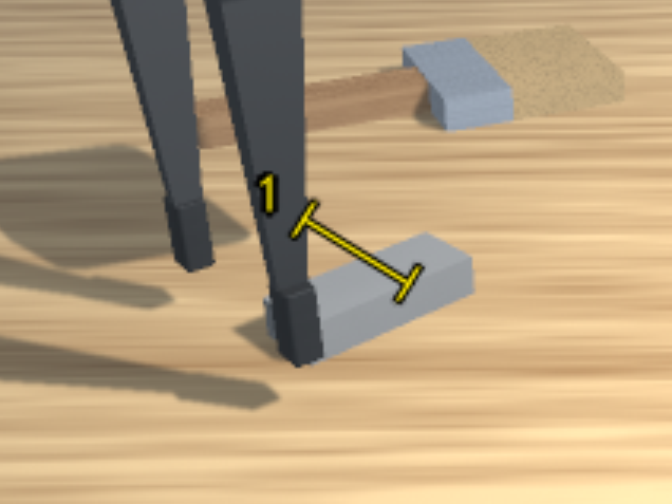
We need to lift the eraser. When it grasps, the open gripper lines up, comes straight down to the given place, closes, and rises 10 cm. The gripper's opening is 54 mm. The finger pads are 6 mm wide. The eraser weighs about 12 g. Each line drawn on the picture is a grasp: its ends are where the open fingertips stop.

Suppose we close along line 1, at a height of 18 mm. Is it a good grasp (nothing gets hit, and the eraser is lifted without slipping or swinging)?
No
